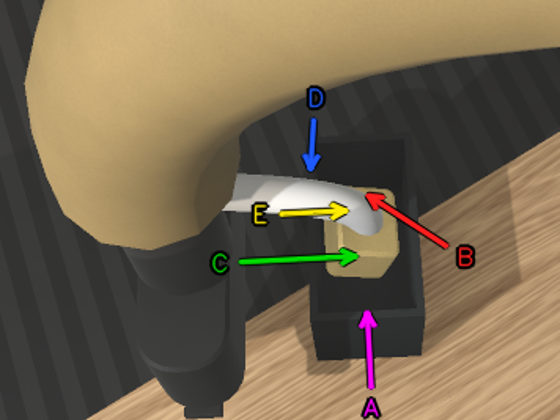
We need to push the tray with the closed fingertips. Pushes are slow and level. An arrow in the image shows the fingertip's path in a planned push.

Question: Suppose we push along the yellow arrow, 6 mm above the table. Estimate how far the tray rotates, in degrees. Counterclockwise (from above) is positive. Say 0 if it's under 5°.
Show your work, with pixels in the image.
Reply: The push goes from (281, 213) to (345, 210).
In the image, it goes mostly right.
The center of mass is at (363, 251). Projected to the push's height, it's at (364, 266).
The push's line passes above the center of mass.
Pushing right, above the center of mass, turns it clockwise.
Answer: -24
